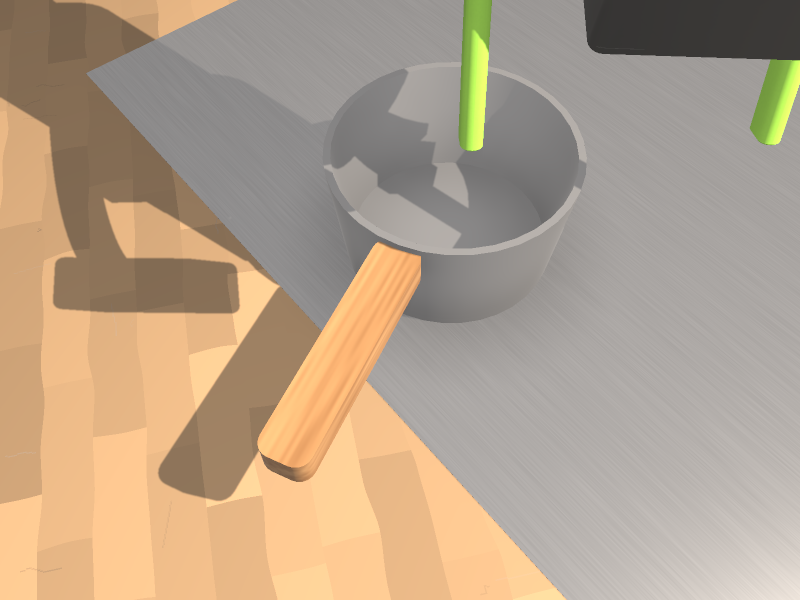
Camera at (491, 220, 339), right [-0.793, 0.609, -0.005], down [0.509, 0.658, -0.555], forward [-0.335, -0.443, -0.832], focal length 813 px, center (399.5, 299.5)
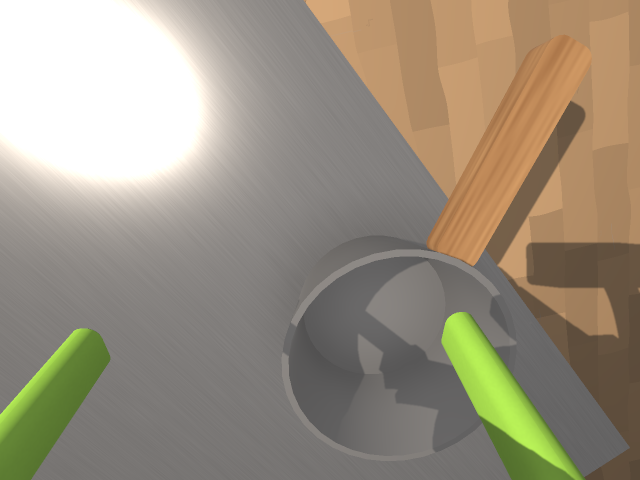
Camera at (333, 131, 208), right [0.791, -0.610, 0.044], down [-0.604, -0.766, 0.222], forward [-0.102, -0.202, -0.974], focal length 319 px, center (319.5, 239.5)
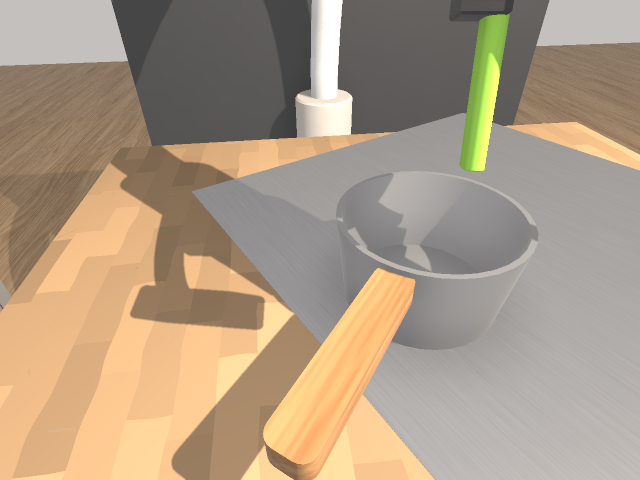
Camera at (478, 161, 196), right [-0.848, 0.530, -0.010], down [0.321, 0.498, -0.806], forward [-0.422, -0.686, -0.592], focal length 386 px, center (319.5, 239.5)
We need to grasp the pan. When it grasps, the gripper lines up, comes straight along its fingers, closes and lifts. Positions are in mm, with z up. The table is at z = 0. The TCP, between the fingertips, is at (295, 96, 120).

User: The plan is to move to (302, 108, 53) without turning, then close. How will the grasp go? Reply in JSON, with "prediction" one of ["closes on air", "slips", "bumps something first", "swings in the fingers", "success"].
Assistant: {"prediction": "bumps something first"}

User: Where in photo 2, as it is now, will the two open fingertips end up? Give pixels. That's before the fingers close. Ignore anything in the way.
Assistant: (183, 247) and (385, 240)

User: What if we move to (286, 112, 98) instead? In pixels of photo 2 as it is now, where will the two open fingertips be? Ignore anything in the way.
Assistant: (94, 295) and (374, 284)
